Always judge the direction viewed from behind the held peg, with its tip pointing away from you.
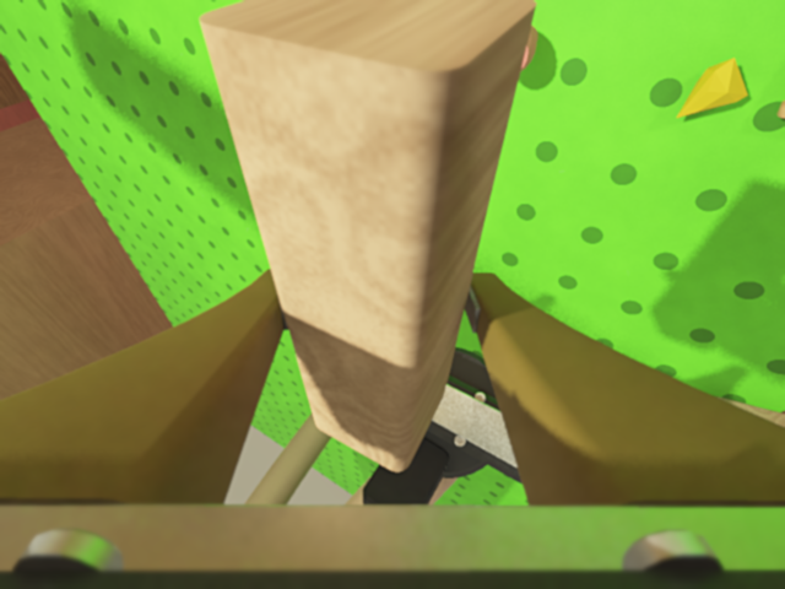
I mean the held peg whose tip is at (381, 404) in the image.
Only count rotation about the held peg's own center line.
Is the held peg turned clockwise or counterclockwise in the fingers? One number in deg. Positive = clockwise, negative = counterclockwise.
29

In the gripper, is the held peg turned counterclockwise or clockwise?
clockwise
